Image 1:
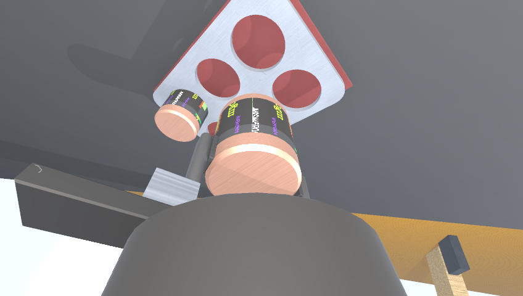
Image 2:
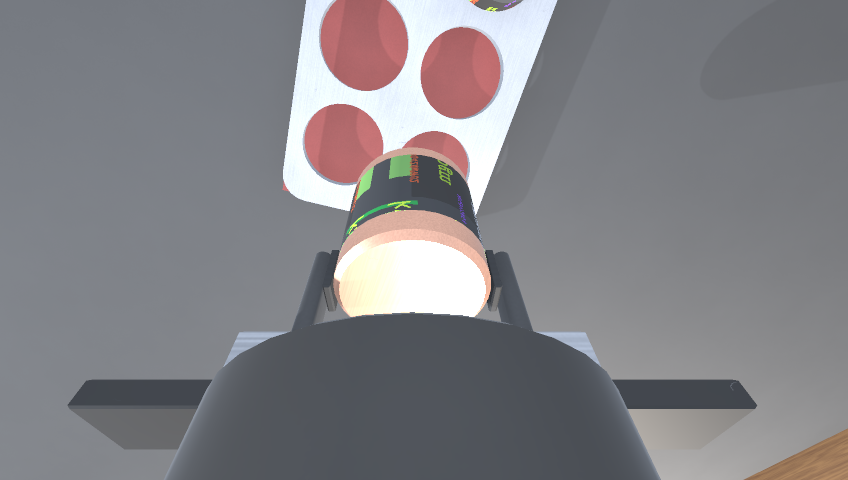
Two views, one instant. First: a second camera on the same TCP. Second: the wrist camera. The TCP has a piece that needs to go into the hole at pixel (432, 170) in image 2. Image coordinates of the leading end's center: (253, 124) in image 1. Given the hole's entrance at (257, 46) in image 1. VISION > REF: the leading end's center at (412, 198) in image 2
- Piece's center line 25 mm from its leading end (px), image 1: (253, 148)
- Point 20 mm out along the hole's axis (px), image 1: (252, 57)
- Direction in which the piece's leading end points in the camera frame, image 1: [0.00, -0.64, 0.77]
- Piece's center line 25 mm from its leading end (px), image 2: (412, 237)
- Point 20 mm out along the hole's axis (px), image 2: (437, 178)
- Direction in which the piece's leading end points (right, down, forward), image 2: [0.00, -0.64, 0.77]
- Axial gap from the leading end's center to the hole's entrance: 78.3 mm
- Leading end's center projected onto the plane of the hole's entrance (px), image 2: (401, 159)
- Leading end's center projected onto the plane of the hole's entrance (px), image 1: (271, 65)
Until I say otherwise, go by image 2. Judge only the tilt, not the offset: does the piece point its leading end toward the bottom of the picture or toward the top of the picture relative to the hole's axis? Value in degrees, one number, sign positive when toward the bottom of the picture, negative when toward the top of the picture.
-15
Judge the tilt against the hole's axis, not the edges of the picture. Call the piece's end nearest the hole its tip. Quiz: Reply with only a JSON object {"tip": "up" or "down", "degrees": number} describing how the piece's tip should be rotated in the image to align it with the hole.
{"tip": "down", "degrees": 15}
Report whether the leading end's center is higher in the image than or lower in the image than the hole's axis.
Higher
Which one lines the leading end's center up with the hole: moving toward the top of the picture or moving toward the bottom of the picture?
Down
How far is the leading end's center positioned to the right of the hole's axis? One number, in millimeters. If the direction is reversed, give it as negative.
-19.3
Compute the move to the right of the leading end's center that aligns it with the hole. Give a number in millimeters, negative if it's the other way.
19.3
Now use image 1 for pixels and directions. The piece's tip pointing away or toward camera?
away
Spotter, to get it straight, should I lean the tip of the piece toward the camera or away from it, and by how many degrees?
Toward the camera, 13°
